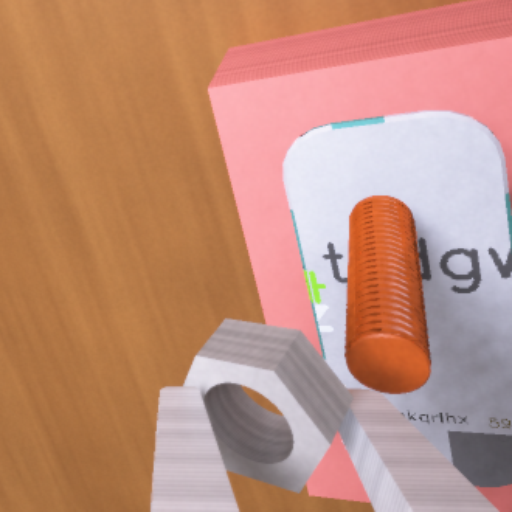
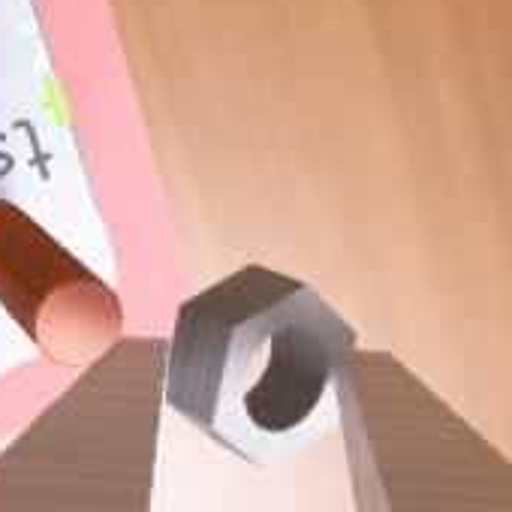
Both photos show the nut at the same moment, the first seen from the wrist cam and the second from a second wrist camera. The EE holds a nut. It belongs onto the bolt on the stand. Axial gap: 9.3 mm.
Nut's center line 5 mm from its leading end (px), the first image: [258, 404]
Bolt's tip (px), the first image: [387, 365]
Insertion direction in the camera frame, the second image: [-0.34, -0.27, 0.90]
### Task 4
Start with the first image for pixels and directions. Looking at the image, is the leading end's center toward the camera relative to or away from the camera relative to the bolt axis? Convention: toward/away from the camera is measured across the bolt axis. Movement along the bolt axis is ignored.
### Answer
Toward
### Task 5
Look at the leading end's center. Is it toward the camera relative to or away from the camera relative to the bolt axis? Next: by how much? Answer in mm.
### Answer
2.8 mm toward
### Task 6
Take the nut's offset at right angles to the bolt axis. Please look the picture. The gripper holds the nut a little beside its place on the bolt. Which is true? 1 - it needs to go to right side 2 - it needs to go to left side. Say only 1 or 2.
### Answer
1
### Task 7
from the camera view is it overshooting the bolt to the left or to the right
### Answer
to the left
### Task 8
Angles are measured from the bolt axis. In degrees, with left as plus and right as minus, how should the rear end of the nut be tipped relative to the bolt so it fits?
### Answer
-15°
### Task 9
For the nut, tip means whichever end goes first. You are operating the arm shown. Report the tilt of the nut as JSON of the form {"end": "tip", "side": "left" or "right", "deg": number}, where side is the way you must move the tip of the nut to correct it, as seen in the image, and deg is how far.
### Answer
{"end": "tip", "side": "left", "deg": 15}
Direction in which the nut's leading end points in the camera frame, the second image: [-0.58, -0.25, 0.78]
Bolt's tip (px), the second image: [79, 322]
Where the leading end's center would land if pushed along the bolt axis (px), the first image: [281, 331]
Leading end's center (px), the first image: [274, 379]
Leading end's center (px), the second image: [230, 352]
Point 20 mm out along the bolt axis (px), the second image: [146, 390]
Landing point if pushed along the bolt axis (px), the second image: [195, 324]
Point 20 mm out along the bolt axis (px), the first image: [392, 496]
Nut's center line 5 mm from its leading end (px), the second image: [263, 367]
